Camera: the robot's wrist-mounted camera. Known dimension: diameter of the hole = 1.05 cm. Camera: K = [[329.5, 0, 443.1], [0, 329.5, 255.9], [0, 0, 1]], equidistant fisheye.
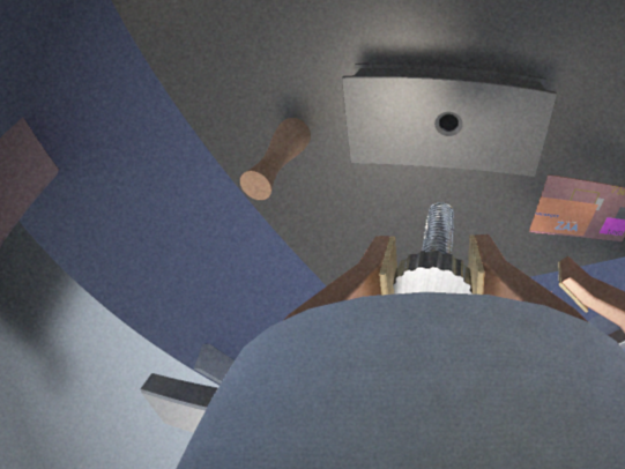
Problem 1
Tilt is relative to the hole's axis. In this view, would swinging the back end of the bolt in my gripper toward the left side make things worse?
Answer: Yes
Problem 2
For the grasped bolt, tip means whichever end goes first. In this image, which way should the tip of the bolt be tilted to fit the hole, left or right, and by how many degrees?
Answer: Left, 2 degrees
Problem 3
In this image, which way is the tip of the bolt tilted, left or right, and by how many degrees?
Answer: Right, 2 degrees
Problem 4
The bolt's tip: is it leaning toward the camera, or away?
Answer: away
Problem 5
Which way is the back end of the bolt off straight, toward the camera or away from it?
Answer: Toward the camera, by 3°.
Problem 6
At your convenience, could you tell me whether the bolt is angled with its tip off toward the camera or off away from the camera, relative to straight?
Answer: Away
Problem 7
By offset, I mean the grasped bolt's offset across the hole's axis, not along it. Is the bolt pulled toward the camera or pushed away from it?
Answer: pushed
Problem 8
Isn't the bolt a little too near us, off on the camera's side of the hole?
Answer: No
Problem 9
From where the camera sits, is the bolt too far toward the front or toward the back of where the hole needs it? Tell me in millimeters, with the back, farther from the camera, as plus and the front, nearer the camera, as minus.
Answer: +7.5 mm
